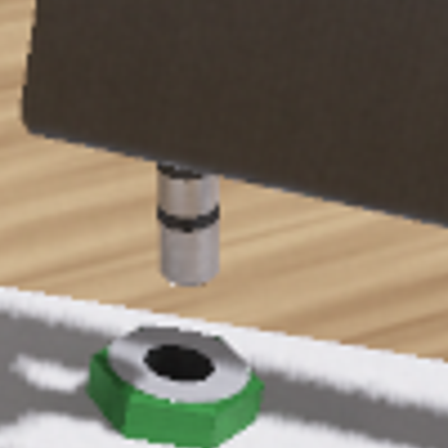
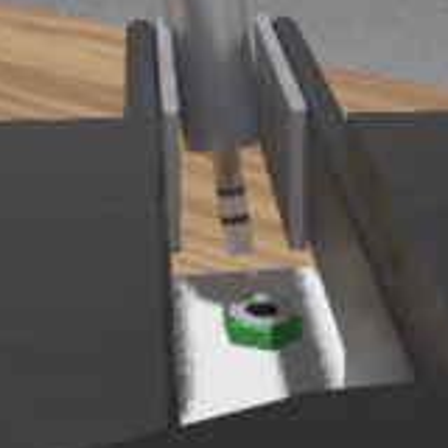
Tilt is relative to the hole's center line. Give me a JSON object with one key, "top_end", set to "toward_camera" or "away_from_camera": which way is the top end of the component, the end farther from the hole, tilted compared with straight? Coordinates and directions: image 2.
{"top_end": "away_from_camera"}
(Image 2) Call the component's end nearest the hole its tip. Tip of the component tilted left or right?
Right
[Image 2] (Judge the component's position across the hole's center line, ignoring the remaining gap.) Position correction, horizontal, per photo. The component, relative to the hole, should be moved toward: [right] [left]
Right
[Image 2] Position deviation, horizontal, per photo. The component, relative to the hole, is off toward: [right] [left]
Left
